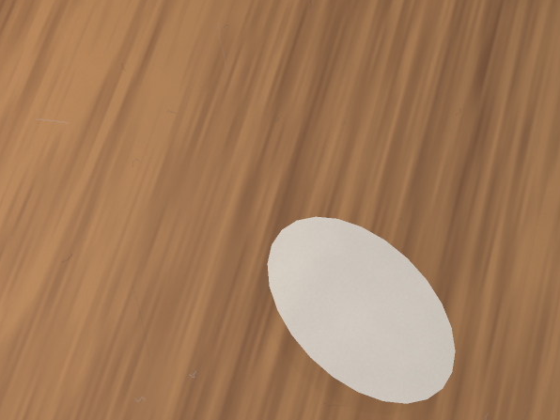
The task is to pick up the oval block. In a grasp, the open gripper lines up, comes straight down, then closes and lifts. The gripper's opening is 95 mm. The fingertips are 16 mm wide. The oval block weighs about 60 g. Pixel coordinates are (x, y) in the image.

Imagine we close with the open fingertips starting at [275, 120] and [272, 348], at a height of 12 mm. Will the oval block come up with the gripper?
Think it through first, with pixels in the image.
Way in: clear.
The fingers overlap it by 7 mm from their tips.
They only catch its edge, so the first finger pushes it aside.
Answer: No
